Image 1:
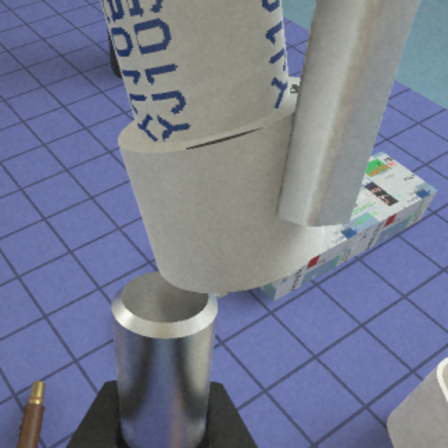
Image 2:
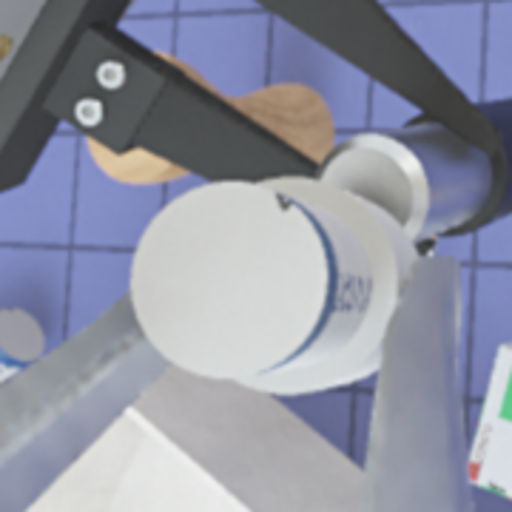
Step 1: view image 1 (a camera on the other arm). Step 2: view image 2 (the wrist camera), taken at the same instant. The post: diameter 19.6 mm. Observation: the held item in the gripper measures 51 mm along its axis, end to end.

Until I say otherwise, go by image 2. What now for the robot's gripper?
Tilt the held item's back end 7 deg down in the image and 14 deg away from the camera, pivoting on its leading end. Move the held item 1.12 cm up in the image and 0.79 cm toward the camera. Then push it straight on.
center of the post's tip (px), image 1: [164, 295]
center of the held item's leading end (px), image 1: [237, 245]
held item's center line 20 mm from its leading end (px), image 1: [215, 132]
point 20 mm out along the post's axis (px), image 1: [166, 190]
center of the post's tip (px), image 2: [365, 197]
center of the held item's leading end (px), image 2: [328, 288]
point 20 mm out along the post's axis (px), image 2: [312, 213]
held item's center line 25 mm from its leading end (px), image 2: [286, 284]
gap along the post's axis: 0.77 cm
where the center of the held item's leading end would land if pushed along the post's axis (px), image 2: [347, 279]
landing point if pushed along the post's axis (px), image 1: [233, 281]
